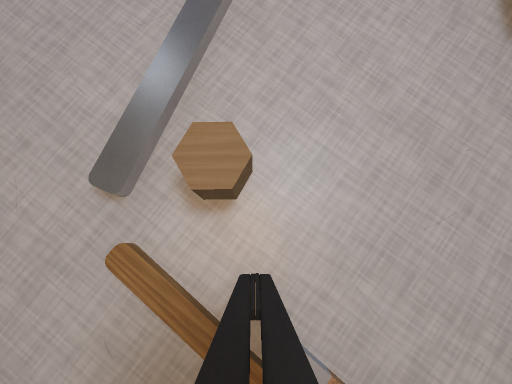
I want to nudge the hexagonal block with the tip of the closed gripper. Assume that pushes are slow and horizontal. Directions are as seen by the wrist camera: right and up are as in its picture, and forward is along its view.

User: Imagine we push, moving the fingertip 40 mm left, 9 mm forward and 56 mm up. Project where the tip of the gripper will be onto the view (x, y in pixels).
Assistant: (192, 185)

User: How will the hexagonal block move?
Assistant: It slides, and turns clockwise by about 20° (seen from above).

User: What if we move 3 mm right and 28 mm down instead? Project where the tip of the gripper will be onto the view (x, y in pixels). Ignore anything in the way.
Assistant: (260, 324)

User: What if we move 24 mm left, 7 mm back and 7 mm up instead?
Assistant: (213, 269)

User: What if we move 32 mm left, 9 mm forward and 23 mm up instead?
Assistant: (205, 236)
